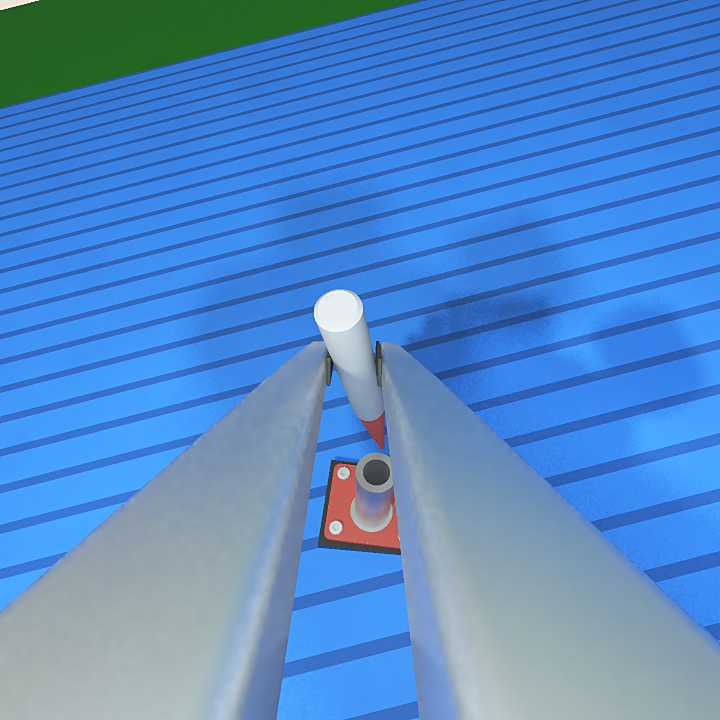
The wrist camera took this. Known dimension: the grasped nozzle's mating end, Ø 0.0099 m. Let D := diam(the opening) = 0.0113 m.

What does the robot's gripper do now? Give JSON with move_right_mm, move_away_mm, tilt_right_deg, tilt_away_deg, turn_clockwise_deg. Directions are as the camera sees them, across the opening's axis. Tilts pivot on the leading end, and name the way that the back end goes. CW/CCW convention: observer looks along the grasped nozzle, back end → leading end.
{"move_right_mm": -0.9, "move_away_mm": -10.3, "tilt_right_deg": 7, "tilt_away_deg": 10, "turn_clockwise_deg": 0}
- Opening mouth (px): (376, 472)
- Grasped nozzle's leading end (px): (382, 447)
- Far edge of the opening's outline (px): (378, 459)
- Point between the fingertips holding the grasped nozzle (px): (354, 353)
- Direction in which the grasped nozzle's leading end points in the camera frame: [0.12, 0.42, 0.90]
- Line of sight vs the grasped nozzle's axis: 15°
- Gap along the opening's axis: 2.2 mm
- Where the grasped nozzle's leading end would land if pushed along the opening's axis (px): (381, 449)
